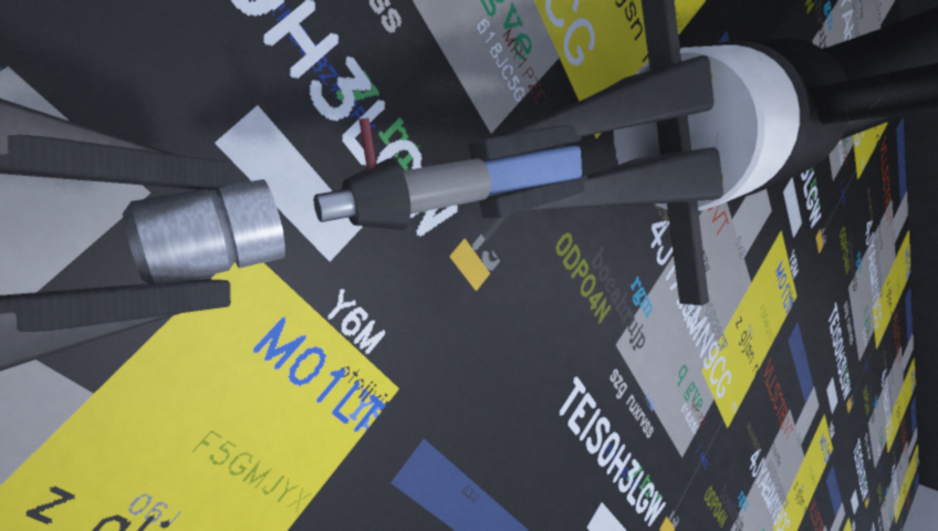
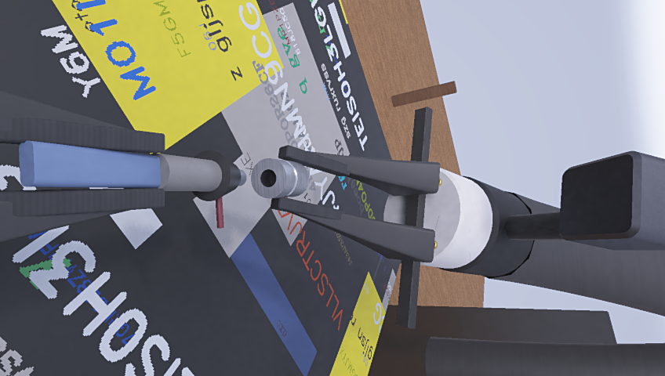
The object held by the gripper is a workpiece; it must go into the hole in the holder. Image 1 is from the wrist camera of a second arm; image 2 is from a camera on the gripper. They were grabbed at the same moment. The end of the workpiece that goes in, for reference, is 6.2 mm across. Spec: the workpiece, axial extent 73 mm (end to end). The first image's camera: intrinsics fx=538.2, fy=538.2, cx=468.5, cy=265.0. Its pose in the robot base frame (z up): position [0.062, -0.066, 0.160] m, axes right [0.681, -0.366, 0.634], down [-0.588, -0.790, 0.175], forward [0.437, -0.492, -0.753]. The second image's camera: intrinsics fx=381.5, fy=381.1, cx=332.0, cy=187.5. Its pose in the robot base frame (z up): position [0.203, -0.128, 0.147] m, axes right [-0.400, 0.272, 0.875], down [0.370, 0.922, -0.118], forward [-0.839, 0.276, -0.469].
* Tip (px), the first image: (317, 208)
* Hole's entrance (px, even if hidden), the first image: (272, 219)
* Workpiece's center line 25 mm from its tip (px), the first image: (422, 189)
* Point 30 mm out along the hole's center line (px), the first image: (410, 191)
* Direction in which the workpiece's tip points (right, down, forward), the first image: [-0.86, 0.23, -0.46]
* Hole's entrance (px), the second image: (268, 178)
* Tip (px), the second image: (239, 177)
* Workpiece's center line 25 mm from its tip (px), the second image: (194, 174)
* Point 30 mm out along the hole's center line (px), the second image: (222, 176)
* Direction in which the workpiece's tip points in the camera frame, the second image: [0.33, 0.01, 0.94]
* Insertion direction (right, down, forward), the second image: [0.33, -0.01, 0.94]
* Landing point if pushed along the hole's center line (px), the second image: (254, 178)
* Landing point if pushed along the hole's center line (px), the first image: (267, 218)
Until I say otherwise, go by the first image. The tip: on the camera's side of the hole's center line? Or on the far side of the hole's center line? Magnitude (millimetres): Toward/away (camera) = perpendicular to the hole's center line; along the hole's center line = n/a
6 mm to the far side
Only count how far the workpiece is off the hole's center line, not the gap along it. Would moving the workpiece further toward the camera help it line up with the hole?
Yes
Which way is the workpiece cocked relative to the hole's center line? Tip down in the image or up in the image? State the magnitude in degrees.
1° up
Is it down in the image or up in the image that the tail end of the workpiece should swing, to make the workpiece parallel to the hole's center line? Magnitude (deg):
1° up
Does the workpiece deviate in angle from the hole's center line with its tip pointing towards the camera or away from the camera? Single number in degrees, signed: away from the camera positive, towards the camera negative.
0
